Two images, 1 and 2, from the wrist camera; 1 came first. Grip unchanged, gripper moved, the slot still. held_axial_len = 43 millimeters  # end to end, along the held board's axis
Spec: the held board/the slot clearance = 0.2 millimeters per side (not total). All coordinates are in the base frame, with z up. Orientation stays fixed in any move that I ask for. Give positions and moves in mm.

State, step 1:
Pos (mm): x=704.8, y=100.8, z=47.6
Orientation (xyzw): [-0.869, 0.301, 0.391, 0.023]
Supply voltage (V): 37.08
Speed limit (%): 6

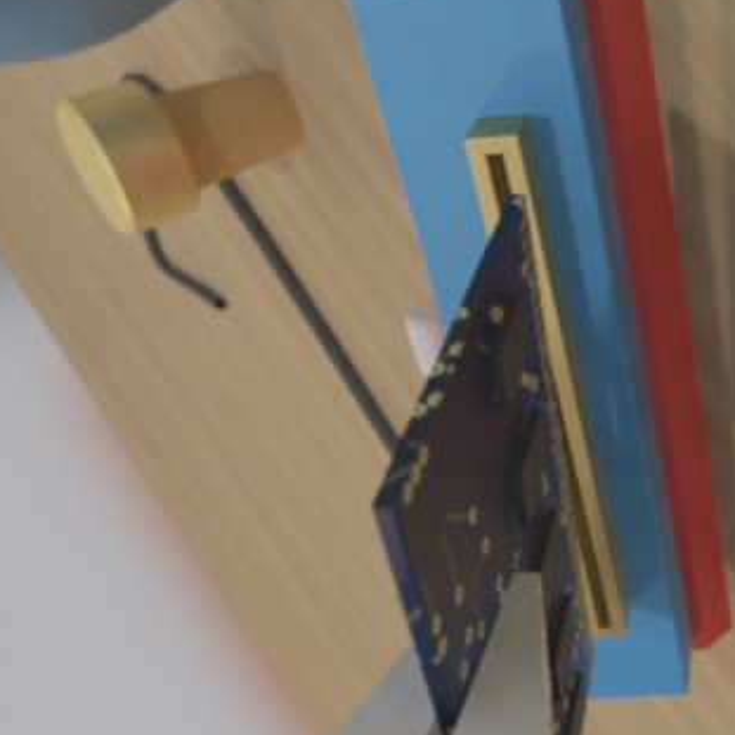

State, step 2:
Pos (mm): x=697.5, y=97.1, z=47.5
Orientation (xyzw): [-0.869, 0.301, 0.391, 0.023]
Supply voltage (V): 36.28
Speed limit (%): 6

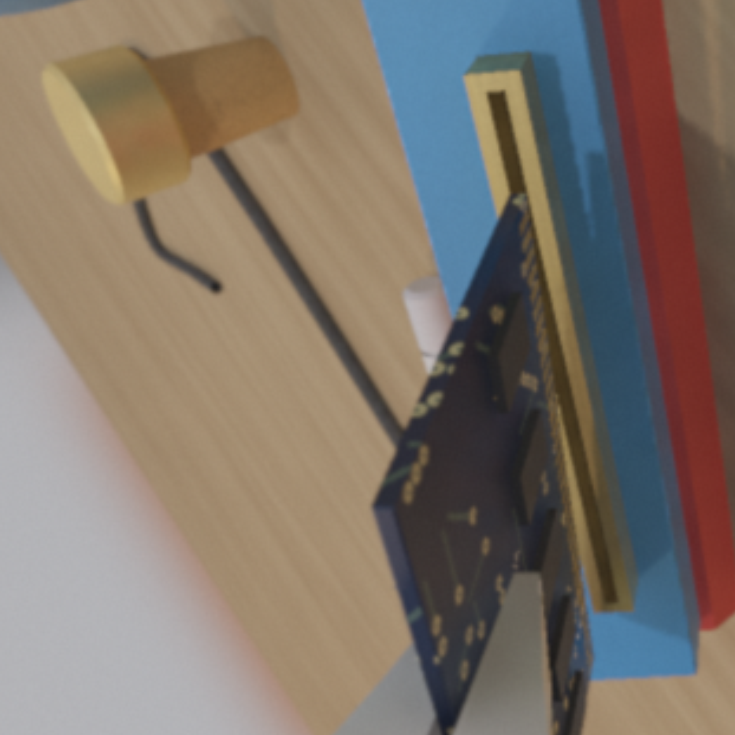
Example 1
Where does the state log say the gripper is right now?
x=697.5, y=97.1, z=47.5
